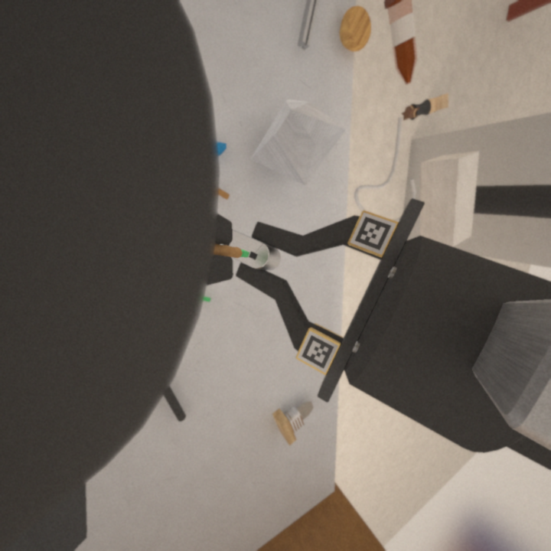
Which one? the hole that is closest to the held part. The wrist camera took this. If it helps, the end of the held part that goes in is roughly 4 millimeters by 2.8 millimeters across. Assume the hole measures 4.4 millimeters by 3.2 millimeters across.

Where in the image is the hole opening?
(253, 255)
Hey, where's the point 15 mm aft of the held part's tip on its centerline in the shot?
(228, 251)
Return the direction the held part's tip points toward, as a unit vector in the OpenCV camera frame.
[0.39, -0.02, 0.92]
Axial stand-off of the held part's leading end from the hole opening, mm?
7.6 mm
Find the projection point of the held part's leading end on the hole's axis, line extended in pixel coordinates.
(245, 253)
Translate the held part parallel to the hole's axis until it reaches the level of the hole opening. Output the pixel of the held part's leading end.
(253, 255)
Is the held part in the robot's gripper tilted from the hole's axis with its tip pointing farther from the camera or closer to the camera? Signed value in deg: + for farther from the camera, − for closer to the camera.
+1.0
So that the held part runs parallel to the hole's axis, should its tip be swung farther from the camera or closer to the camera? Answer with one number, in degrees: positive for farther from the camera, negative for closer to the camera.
-1.0
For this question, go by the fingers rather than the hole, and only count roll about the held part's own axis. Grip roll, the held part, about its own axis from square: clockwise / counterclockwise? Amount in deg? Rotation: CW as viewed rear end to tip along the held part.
Hard to tell from this view: probably between 47.0° clockwise and 12.0° clockwise. I'd look again from closer, or from another side.
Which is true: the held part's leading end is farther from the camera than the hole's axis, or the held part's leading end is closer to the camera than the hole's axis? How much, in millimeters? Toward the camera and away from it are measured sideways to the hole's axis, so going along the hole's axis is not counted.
0.1 mm farther
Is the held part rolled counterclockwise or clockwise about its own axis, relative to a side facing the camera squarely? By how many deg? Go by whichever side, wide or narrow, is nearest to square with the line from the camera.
Hard to tell from this view: probably between 21.0° clockwise and 15.0° counterclockwise. A closer look or another angle would help.
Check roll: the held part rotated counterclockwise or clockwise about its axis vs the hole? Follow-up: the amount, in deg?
Can't tell exactly from this view: somewhere between 30.0° clockwise and 6.0° counterclockwise. A closer look or another angle would help.
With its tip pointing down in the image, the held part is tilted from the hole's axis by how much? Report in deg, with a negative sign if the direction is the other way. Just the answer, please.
-3.6
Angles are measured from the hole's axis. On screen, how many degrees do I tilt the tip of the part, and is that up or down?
3.6°, down
